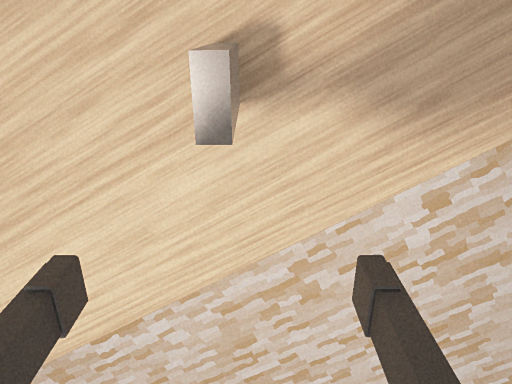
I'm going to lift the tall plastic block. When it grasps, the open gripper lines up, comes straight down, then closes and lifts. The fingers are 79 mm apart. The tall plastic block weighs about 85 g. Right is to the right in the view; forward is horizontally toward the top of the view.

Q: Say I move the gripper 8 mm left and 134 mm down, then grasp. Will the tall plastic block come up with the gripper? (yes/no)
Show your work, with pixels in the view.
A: Open fingertips: [161, 147] and [287, 147]
Their height above the table: 71 mm
Way in: clear.
Between the pads: nothing. They close 6 mm to the side of it.
Answer: no
